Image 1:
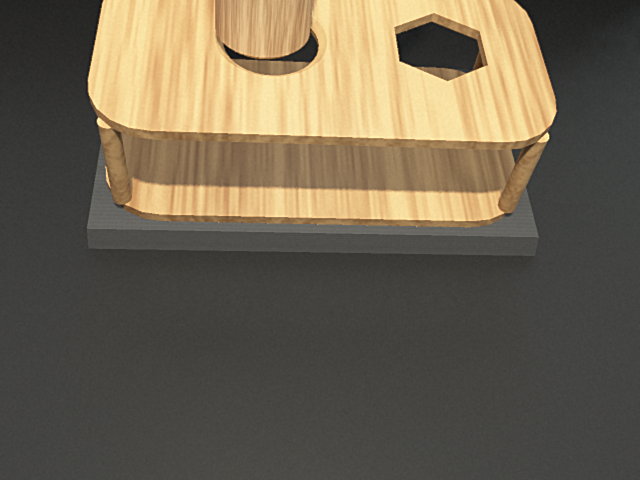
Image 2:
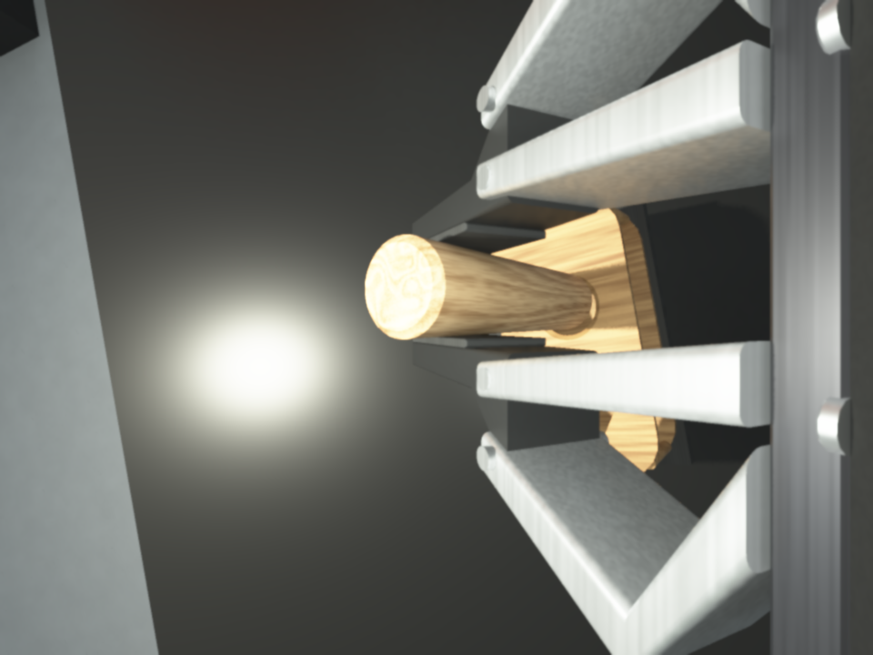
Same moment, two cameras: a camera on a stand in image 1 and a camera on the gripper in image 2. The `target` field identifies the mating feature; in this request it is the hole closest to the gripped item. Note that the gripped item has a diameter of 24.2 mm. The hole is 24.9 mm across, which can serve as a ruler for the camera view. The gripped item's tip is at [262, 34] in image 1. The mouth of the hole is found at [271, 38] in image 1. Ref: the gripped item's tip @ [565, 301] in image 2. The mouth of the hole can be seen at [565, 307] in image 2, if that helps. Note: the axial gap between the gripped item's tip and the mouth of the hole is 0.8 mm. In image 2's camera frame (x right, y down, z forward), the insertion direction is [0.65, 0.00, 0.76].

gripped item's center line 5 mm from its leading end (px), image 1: [263, 17]
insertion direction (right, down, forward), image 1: [-0.10, 0.58, 0.81]
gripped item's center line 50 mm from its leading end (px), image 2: [514, 297]
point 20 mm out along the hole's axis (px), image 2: [545, 306]
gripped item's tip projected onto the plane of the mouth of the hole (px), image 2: [565, 301]
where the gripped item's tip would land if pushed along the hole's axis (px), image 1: [262, 36]
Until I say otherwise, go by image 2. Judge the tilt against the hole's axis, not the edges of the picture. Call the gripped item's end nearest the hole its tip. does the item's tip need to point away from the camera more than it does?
no
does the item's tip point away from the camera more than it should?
yes
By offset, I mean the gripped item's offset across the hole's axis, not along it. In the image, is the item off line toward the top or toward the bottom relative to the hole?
Toward the top
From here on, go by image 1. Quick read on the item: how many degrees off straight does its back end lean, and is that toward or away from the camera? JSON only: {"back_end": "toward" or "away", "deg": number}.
{"back_end": "away", "deg": 3.4}
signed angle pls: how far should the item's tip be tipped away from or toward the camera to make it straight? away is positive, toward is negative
+3.4°
